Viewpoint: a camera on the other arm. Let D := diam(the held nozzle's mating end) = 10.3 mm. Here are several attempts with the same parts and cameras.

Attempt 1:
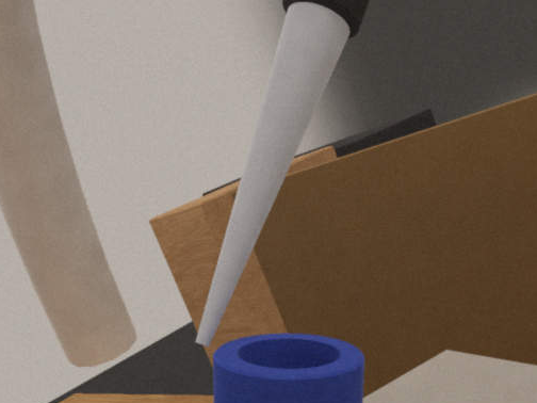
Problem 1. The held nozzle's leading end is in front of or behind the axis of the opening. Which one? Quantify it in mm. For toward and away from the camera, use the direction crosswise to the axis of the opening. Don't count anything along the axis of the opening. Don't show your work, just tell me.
2 mm behind
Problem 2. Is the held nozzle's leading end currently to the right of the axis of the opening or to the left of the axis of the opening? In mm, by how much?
13 mm left
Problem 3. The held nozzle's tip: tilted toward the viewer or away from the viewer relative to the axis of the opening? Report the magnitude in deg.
18 degrees toward
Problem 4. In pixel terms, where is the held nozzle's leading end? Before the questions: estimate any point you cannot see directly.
(202, 344)
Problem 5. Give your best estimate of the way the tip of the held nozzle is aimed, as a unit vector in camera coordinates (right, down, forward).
[-0.33, 0.94, -0.10]

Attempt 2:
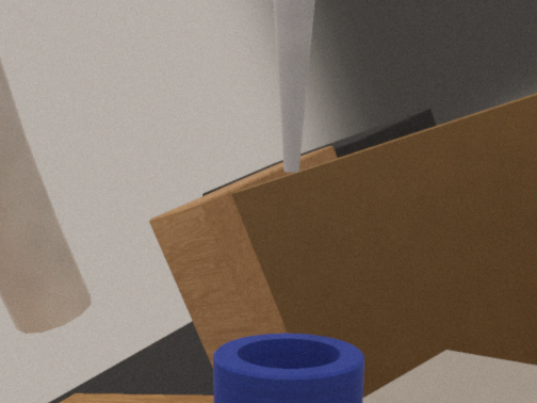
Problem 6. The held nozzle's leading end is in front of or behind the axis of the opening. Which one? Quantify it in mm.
0 mm
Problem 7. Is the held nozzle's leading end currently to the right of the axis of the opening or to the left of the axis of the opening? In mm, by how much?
0 mm
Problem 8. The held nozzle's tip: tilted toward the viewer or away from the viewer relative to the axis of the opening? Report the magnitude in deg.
0 degrees
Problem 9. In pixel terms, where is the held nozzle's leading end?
(291, 171)
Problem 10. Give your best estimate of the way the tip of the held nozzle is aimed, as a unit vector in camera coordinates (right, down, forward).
[-0.02, 0.97, 0.25]

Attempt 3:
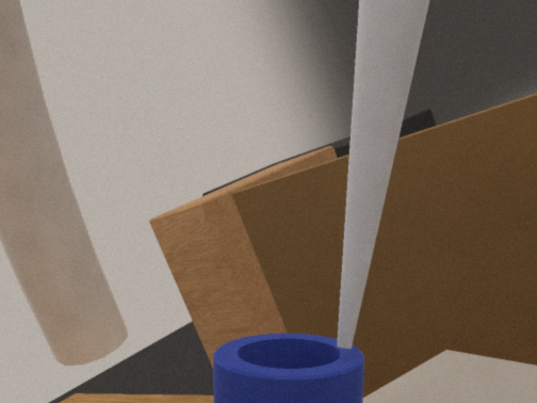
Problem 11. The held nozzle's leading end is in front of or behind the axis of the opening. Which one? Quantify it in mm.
3 mm in front
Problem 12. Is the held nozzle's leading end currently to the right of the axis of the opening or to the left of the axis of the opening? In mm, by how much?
8 mm right
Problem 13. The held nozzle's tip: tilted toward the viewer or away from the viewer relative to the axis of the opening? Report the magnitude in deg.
8 degrees toward
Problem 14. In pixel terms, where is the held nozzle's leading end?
(344, 347)
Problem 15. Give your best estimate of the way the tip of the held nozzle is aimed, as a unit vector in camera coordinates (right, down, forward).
[-0.14, 0.99, 0.10]

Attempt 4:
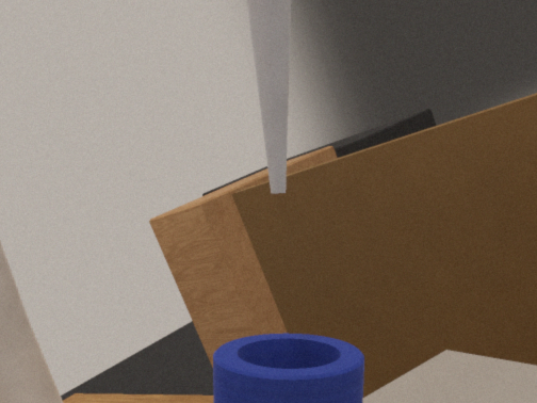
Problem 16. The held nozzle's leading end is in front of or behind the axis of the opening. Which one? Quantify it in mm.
0 mm
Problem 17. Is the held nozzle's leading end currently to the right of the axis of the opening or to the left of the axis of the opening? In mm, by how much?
2 mm left
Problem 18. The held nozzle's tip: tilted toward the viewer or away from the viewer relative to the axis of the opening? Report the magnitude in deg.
3 degrees toward
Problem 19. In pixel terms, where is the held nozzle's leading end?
(278, 193)
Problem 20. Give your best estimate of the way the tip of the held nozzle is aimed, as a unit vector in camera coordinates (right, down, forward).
[0.04, 0.98, 0.20]

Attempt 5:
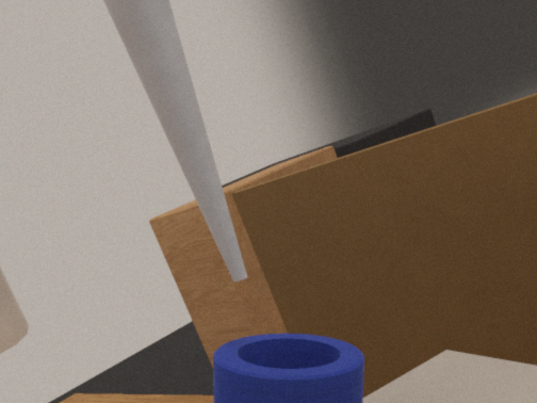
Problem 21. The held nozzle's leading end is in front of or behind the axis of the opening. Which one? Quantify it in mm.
1 mm in front
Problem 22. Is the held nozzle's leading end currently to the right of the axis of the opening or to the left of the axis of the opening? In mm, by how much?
7 mm left
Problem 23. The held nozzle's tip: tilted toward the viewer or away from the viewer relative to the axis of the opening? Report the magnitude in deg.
2 degrees toward
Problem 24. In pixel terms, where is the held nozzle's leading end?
(240, 279)
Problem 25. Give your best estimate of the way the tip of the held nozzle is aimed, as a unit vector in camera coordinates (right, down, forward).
[0.33, 0.92, 0.22]

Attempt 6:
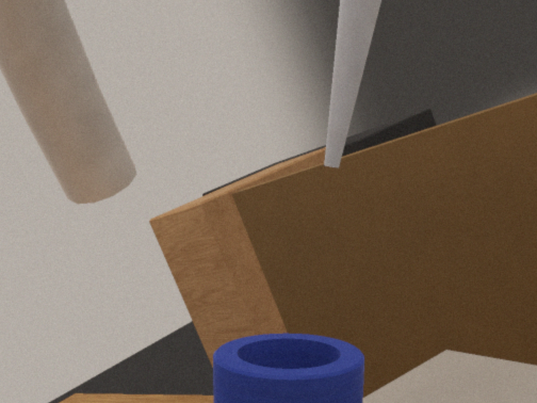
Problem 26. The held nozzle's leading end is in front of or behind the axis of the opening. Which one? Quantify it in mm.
1 mm behind
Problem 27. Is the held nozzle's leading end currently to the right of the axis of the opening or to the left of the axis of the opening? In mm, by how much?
6 mm right
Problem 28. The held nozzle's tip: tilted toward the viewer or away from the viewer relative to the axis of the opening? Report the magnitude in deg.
4 degrees toward
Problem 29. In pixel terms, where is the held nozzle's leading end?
(331, 166)
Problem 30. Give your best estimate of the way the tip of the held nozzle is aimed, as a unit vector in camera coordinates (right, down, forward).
[-0.17, 0.97, 0.18]

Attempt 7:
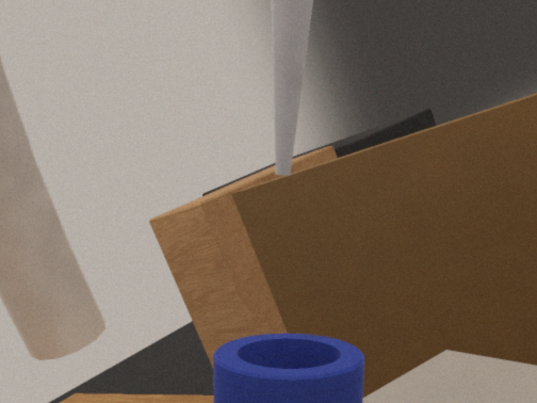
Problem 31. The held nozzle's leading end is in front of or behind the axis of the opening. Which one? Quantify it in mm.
1 mm behind
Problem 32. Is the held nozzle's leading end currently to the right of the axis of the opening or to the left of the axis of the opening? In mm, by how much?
1 mm left
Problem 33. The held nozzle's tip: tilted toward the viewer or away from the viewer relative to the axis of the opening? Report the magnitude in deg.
2 degrees away
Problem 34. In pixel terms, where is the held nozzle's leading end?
(282, 174)
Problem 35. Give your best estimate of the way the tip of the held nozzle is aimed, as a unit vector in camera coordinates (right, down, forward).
[-0.06, 0.96, 0.28]

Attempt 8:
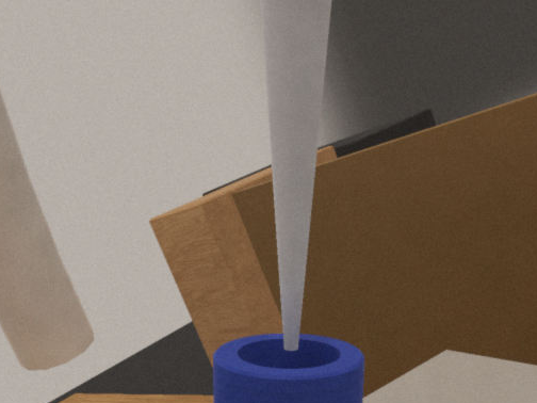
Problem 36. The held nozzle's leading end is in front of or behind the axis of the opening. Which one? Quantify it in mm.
2 mm behind
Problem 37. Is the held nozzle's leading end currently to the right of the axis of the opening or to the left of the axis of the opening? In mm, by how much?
0 mm
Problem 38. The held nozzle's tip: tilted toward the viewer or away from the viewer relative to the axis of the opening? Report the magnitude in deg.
0 degrees
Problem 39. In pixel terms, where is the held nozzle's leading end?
(291, 348)
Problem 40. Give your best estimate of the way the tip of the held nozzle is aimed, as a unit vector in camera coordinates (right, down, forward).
[-0.02, 0.97, 0.25]
